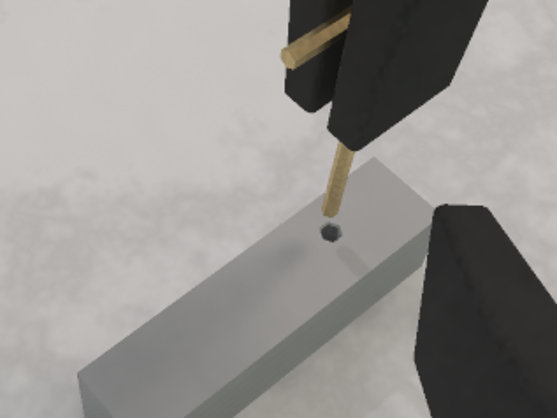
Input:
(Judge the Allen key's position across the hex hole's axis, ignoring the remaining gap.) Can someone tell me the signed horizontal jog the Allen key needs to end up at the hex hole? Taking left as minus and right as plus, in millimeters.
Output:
+1.1 mm
